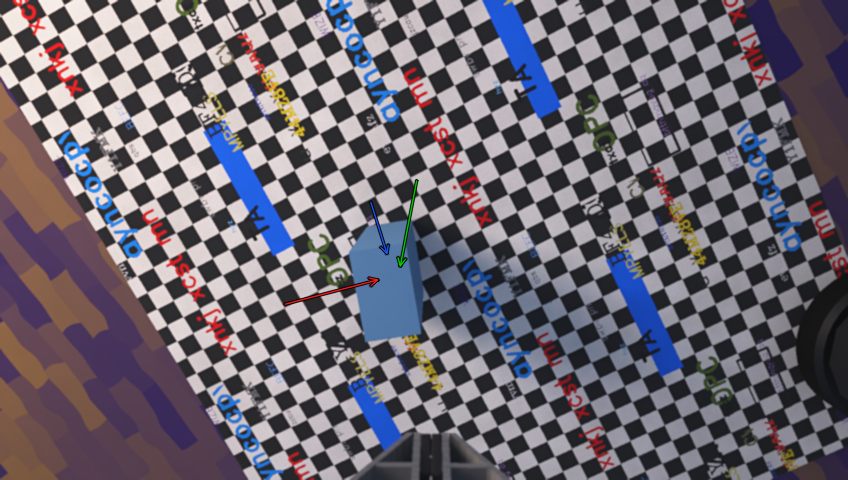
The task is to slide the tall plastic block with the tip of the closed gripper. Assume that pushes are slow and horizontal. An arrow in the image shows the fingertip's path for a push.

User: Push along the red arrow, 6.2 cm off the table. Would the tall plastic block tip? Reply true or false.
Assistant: true
